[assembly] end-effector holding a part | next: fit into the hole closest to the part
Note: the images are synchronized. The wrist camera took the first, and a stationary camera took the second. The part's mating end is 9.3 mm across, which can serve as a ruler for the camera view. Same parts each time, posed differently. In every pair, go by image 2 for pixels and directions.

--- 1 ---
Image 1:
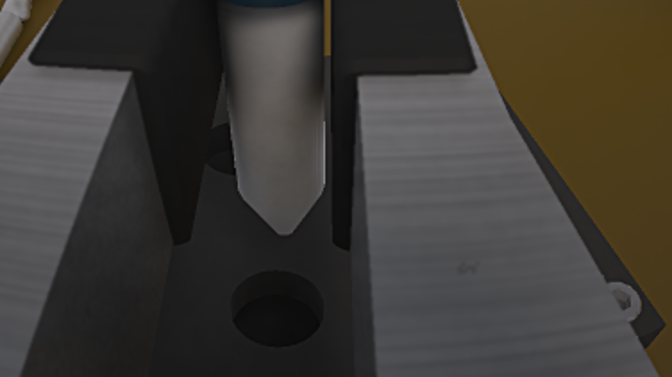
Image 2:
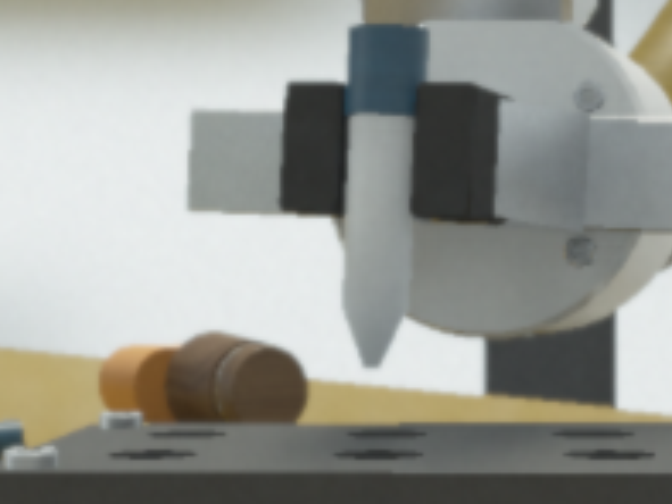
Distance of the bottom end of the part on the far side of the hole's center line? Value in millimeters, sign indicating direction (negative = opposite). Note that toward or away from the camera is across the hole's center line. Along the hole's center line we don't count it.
-5.1

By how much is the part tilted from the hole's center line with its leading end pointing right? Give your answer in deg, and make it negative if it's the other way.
-4

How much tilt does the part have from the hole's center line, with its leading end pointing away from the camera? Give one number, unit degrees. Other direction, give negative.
1

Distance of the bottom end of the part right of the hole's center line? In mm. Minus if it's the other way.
-2.1
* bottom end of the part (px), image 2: (371, 368)
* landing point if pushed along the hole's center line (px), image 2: (371, 437)

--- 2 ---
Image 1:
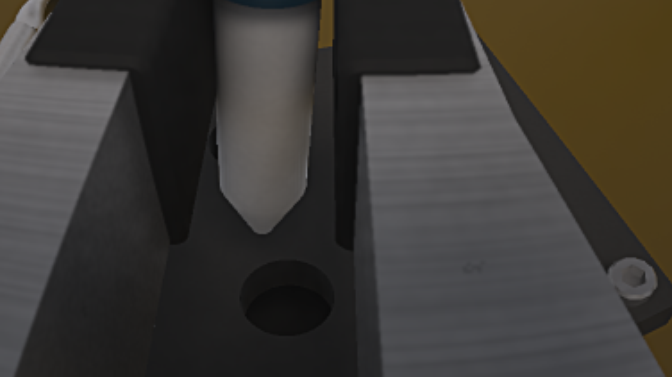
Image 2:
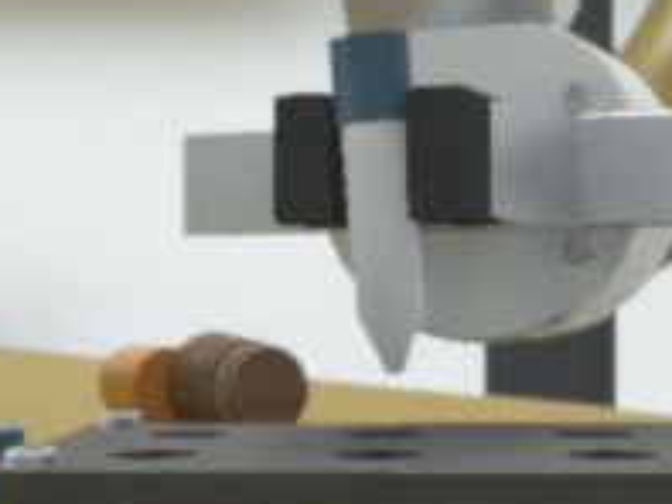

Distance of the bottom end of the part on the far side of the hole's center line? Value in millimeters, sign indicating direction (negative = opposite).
-5.1

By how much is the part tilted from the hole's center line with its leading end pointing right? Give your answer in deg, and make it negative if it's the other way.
4

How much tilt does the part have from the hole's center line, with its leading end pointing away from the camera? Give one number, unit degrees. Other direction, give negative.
-1

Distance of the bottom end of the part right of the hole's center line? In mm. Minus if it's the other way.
1.2
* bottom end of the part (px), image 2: (395, 375)
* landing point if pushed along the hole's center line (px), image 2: (395, 437)

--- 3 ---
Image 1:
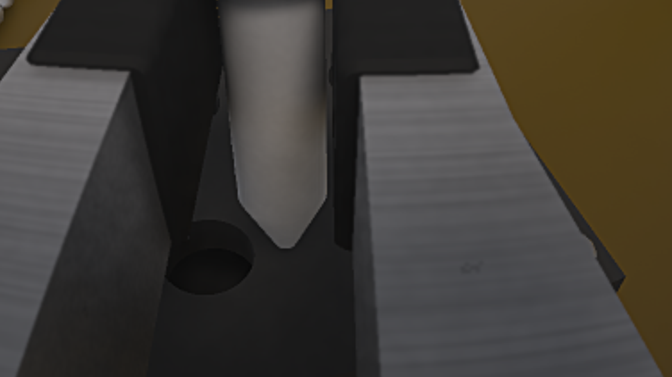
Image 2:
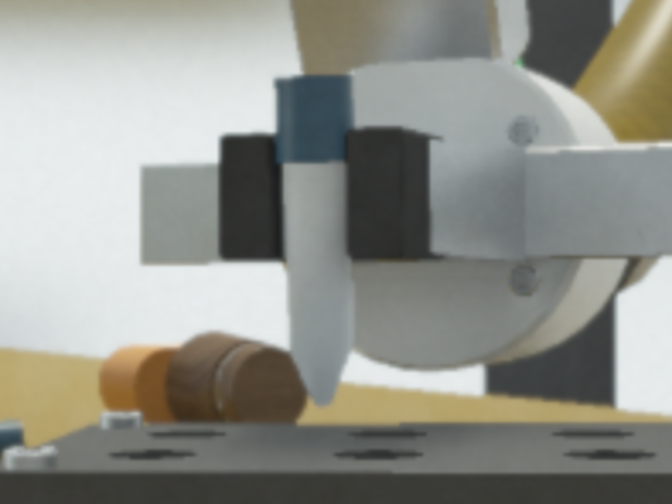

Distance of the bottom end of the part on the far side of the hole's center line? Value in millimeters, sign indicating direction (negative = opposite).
3.2

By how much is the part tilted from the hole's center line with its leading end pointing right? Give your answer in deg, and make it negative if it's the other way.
1

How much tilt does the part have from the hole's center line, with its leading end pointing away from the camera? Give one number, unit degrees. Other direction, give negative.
4

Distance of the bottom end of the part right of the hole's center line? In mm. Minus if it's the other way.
-8.9
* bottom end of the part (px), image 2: (322, 405)
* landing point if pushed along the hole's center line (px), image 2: (323, 432)
